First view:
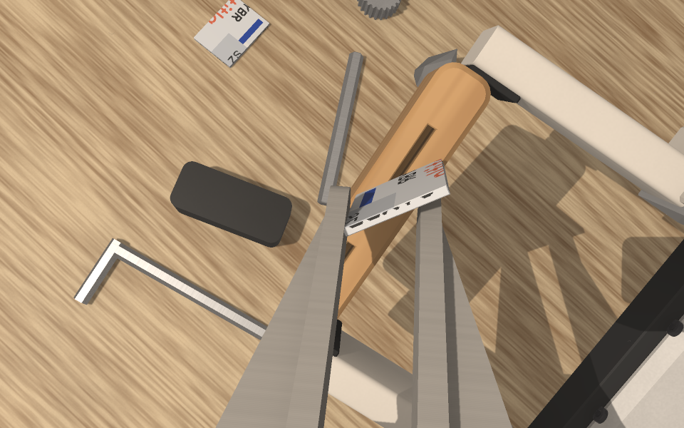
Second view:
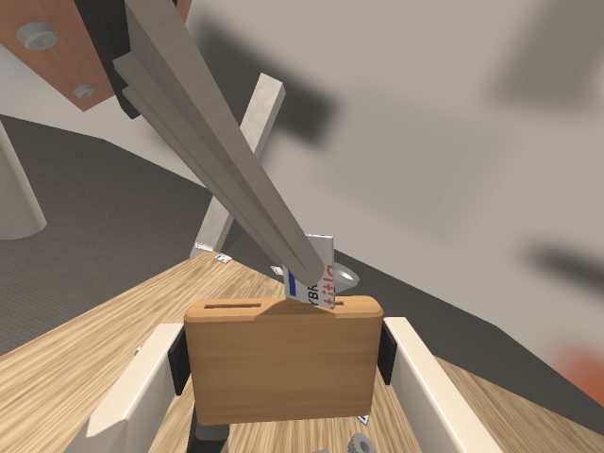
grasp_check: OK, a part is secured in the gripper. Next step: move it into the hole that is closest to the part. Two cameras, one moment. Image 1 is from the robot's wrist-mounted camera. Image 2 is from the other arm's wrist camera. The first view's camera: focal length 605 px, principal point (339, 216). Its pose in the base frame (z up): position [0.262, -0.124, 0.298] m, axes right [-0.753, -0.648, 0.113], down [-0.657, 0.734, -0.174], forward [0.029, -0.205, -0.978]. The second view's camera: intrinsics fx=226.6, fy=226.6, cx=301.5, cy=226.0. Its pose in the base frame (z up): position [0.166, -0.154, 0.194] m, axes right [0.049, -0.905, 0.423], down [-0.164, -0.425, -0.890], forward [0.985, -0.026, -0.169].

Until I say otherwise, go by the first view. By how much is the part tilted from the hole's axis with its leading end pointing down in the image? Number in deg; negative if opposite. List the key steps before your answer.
Leading end at (399, 180)
30 mm back along its center line: (395, 209)
If it were straight, that would be at (401, 200)
The difference has a component of 9.2 px down in the image
At about 4.63 px/mm, that's 9.2 / 4.63 = 2.0 mm
Its back end leans asin(2.0 / 30) = 4° that way, so its leading end points up in the image
Answer: -4

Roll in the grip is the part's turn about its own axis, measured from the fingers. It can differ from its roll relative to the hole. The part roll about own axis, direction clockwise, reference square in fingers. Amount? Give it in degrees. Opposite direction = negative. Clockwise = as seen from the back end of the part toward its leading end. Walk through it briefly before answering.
Across its leading end, its midline runs from (358, 198) to (442, 162)
Square in the fingers, that would run from (353, 176) to (446, 184)
So it's rolled about 28° counterclockwise
Answer: -28

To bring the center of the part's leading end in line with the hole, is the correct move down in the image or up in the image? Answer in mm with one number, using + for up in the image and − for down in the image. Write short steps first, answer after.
Leading end at (399, 180), hole at (405, 166)
Gap along the axis ≈ 1.4 mm
Pushed straight in, it lands at (399, 179)
Its miss has a component of 13.3 px down in the image
Scale that way ≈ 3.79 px/mm
Offset = 13.3 / 3.79 = 3.5 mm
Answer: +3.5

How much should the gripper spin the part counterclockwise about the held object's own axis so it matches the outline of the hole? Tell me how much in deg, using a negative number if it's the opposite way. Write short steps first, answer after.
Across its leading end, its midline runs from (358, 198) to (442, 162)
Matched to the hole, that would run from (374, 217) to (426, 142)
So it's rolled about 32° clockwise
Answer: +32
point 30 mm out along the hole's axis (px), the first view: (408, 183)
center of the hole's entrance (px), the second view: (317, 303)
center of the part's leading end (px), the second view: (309, 302)
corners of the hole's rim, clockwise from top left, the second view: (290, 302), (342, 301), (344, 304), (290, 306)
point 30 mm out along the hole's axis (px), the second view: (319, 241)
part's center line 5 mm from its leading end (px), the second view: (308, 292)
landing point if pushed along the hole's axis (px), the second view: (309, 304)
